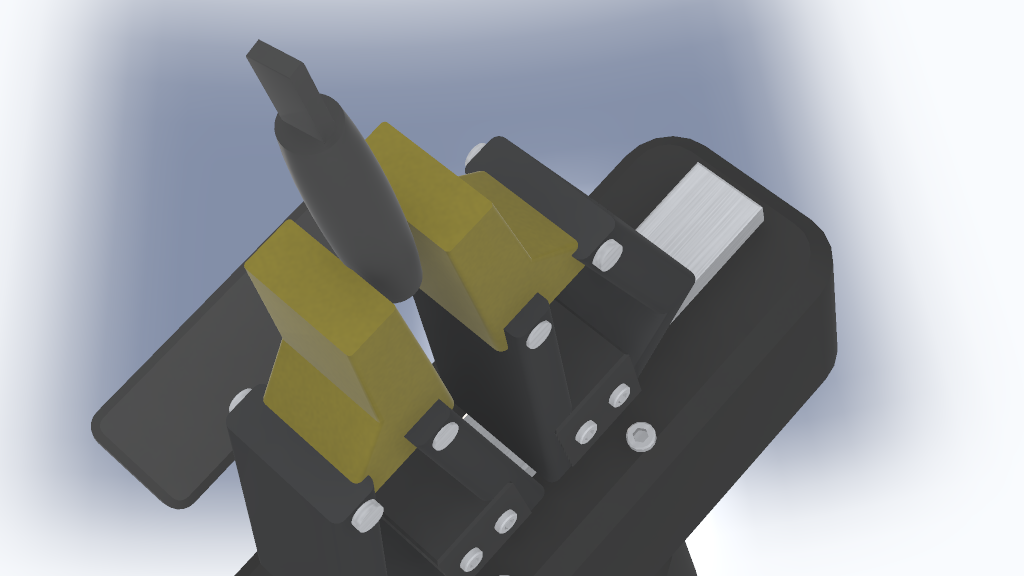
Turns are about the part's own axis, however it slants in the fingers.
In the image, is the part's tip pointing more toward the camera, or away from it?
Toward

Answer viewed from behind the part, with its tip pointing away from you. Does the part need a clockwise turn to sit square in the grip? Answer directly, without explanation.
No
